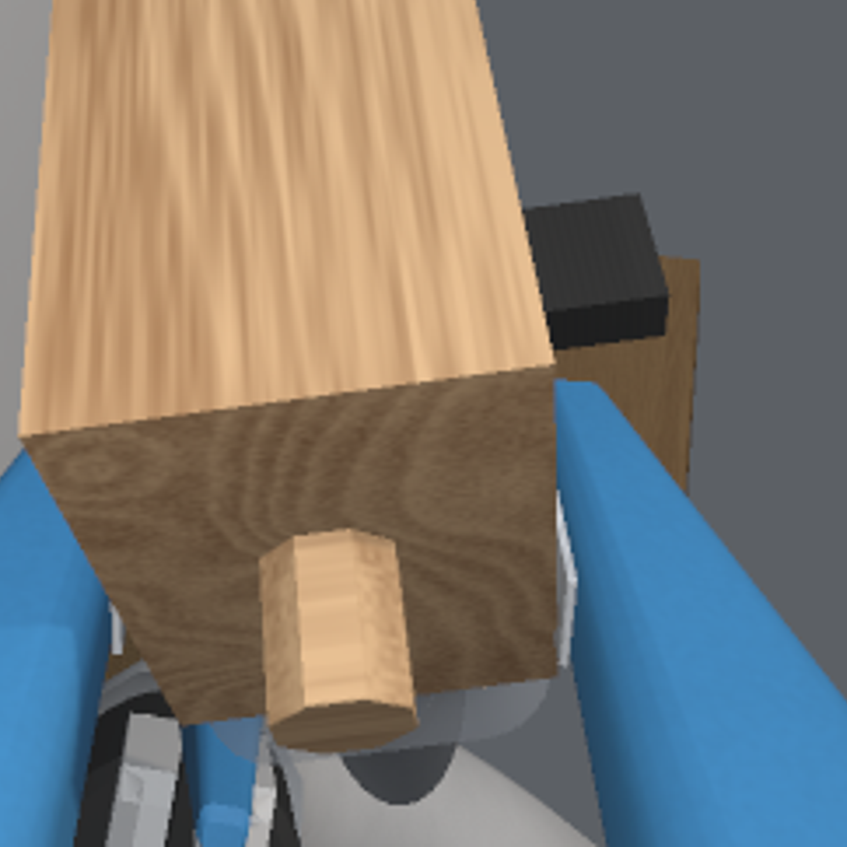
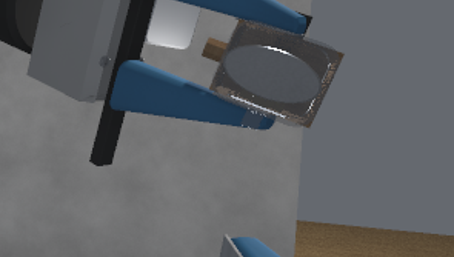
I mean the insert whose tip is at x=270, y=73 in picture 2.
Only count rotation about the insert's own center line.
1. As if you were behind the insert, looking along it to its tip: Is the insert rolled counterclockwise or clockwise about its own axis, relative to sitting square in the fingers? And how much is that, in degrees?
Counterclockwise, 6°
